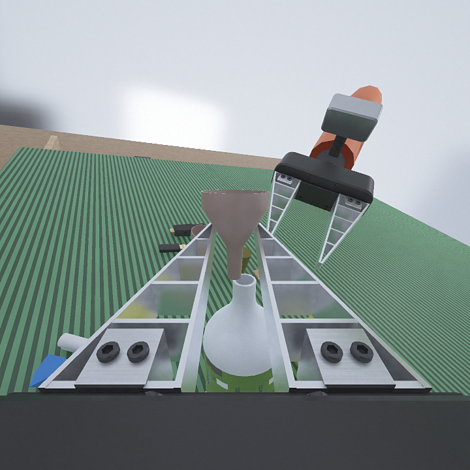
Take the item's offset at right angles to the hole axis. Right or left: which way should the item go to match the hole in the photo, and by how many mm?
Right, 7 mm
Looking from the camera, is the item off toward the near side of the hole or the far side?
Near side
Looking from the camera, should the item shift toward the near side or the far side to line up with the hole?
Far side
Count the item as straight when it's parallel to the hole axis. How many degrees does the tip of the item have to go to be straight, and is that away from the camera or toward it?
8°, away from the camera
